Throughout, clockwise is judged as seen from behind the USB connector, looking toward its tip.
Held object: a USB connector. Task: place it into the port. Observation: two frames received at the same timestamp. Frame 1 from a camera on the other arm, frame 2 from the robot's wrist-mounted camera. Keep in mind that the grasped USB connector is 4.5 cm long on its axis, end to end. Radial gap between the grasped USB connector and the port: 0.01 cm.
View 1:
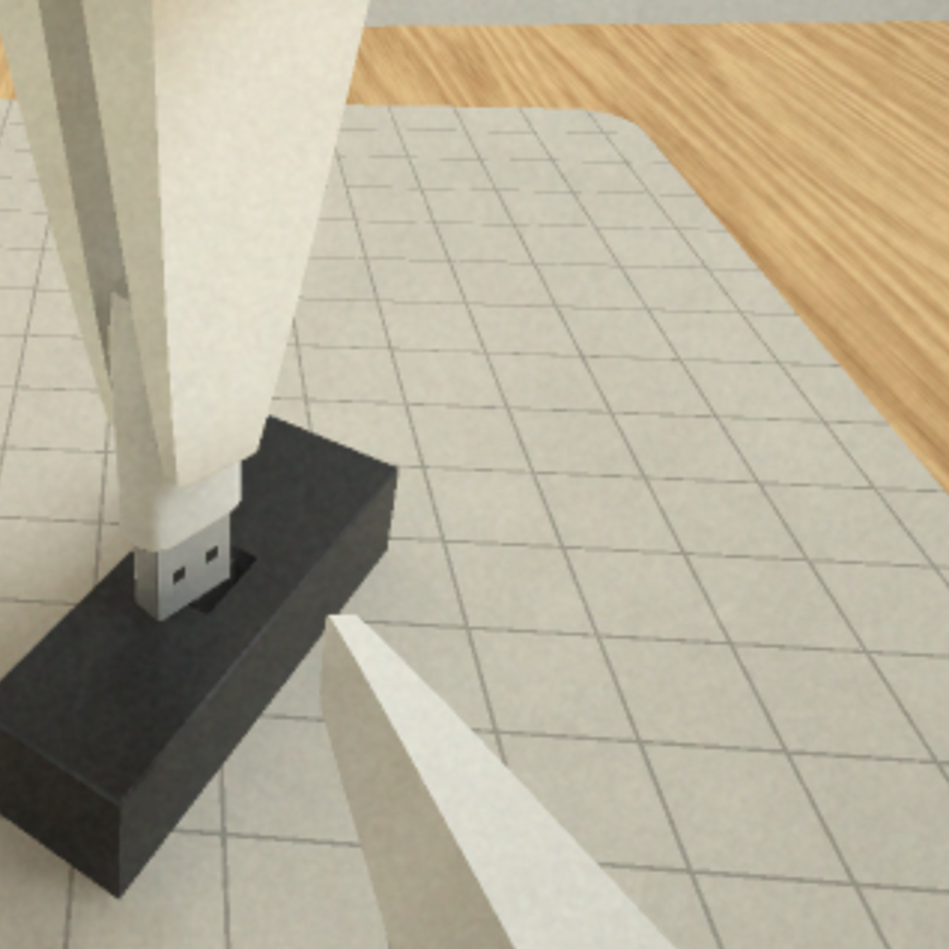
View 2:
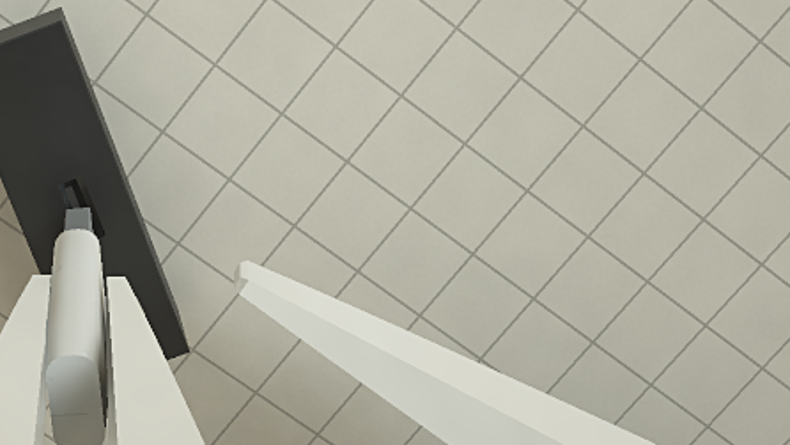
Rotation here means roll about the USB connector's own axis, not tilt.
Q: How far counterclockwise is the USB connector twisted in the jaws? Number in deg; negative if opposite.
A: 7
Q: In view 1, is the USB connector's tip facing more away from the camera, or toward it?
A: Away
